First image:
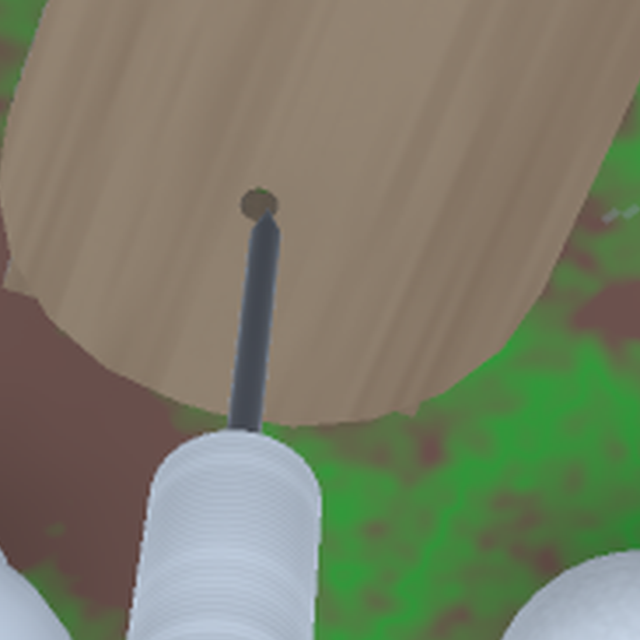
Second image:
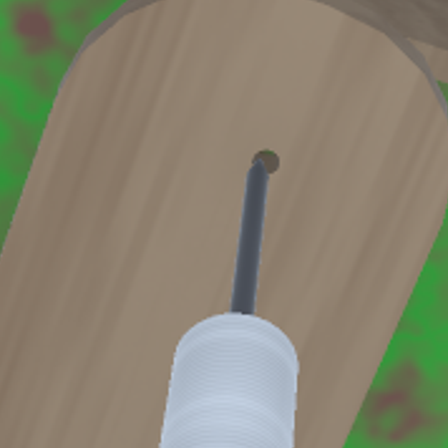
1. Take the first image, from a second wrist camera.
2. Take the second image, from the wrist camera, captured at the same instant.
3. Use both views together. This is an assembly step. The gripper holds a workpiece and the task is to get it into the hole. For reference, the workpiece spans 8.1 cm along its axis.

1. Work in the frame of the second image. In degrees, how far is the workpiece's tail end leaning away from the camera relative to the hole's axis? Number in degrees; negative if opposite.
1
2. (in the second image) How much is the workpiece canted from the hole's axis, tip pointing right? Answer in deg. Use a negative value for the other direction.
0
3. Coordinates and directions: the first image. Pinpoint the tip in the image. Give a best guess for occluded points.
(268, 211)
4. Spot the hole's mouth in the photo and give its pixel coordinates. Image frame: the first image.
(259, 205)
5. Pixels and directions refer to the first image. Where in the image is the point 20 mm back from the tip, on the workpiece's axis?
(247, 394)
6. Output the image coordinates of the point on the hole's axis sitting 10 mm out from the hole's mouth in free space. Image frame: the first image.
(247, 294)
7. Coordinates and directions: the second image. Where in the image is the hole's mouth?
(266, 162)
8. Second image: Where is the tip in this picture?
(259, 159)
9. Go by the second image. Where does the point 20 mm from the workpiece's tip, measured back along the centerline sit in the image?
(244, 289)
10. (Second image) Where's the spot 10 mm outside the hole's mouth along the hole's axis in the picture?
(260, 221)
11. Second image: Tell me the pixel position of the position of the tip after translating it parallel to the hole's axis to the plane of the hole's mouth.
(259, 158)
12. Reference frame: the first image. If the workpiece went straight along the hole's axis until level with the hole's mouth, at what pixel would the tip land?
(268, 210)
